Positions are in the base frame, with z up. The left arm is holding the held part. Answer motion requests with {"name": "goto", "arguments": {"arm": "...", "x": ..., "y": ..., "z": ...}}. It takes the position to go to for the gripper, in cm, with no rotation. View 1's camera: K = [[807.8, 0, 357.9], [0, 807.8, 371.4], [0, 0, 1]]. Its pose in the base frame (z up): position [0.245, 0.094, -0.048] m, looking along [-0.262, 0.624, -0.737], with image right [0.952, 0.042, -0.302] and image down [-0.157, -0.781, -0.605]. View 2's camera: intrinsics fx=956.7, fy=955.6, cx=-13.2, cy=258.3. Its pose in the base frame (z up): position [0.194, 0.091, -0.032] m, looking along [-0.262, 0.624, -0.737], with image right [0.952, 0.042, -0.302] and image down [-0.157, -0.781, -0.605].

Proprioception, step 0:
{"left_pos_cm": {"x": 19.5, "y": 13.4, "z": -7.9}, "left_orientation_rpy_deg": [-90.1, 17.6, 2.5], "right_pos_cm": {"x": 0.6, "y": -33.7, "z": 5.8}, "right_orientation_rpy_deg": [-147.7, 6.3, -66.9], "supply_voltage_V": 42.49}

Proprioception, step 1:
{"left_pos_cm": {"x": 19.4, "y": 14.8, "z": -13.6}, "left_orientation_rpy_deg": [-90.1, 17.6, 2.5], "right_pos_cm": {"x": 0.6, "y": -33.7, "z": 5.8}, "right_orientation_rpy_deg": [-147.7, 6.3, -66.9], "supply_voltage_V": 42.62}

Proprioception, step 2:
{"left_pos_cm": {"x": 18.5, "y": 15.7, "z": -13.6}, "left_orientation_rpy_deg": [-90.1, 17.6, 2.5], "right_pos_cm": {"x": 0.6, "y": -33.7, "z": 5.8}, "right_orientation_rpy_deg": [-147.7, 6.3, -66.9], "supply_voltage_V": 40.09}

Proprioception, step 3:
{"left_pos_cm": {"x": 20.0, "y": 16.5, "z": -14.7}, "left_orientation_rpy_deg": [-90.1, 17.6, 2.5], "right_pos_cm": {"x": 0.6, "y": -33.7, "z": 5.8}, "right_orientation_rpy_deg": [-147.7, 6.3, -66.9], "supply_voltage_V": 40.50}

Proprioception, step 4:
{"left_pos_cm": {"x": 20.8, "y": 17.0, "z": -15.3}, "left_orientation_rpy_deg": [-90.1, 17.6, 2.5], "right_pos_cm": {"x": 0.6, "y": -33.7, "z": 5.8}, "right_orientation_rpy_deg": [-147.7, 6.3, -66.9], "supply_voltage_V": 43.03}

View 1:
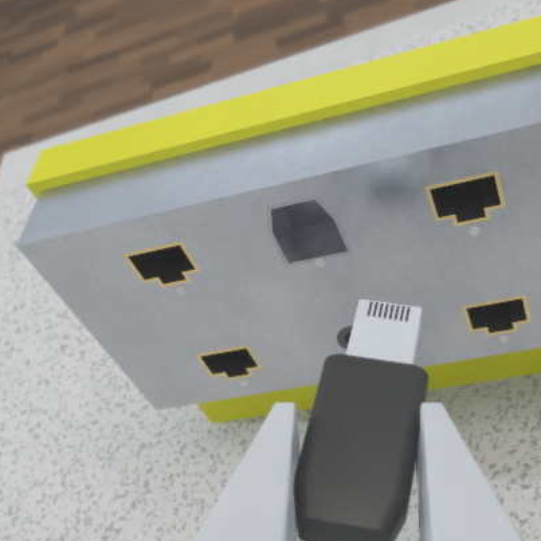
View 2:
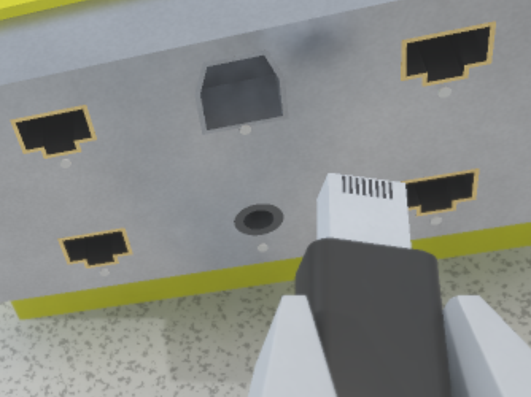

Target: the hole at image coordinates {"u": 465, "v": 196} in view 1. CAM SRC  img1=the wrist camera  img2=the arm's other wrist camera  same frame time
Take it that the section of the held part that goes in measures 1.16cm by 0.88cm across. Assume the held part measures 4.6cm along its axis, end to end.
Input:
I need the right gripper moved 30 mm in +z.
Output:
{"name": "goto", "arguments": {"arm": "right", "x": 0.6, "y": -33.7, "z": 8.8}}
